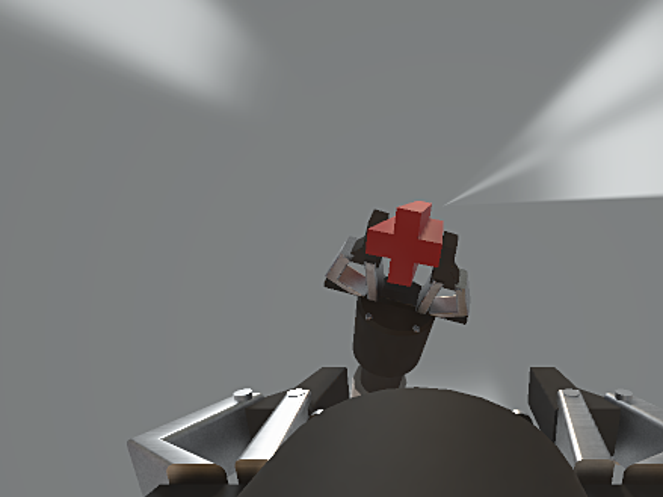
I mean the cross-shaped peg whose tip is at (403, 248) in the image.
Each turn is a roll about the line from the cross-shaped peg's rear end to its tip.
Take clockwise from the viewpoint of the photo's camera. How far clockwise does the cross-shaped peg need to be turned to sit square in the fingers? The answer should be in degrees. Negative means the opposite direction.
6
